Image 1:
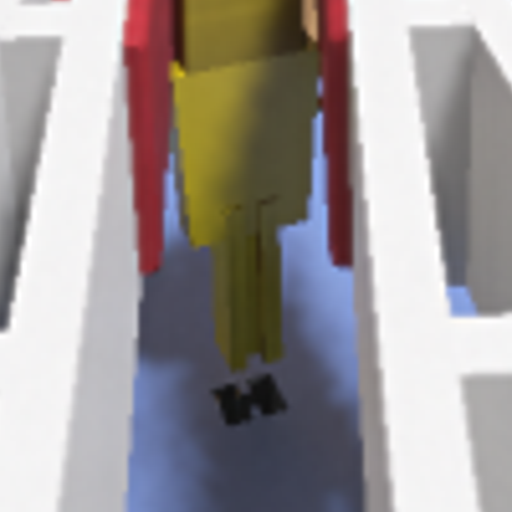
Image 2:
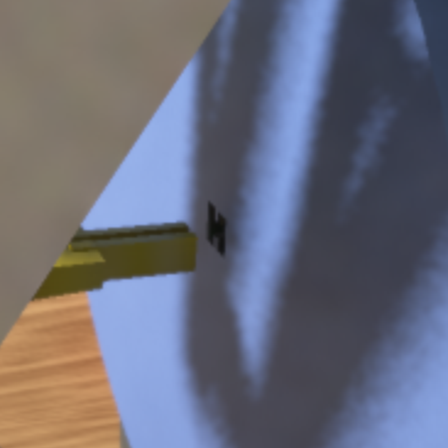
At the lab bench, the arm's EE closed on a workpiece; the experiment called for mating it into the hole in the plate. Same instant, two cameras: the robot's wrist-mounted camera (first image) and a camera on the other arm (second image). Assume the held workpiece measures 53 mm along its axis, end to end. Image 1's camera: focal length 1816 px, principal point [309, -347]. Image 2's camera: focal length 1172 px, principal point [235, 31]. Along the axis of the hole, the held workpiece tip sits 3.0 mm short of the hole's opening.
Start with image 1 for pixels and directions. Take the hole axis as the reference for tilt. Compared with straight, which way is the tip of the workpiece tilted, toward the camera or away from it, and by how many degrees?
Away from the camera, 3°

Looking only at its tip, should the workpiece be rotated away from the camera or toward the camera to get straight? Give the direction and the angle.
Toward the camera, 3°

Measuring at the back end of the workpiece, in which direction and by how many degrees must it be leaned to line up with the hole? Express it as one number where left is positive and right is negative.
+3°

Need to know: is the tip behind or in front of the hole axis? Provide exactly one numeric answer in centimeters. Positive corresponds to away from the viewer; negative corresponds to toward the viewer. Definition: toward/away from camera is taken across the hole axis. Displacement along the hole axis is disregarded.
0.2

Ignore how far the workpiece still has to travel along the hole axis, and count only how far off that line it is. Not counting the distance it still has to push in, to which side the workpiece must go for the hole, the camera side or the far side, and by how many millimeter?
To the camera side, 2 mm.

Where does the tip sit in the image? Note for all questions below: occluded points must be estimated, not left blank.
[248, 350]

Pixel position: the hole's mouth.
[249, 399]

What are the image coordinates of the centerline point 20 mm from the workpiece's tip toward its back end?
[241, 139]

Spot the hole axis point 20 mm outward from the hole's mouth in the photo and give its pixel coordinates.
[228, 182]

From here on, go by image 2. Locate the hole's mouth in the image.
[216, 229]

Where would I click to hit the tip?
[190, 246]

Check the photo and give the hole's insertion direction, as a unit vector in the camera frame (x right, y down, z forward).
[0.91, -0.09, 0.41]

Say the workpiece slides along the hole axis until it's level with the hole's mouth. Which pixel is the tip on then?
[212, 242]

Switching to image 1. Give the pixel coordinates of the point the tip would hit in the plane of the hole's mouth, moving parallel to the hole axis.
[251, 382]
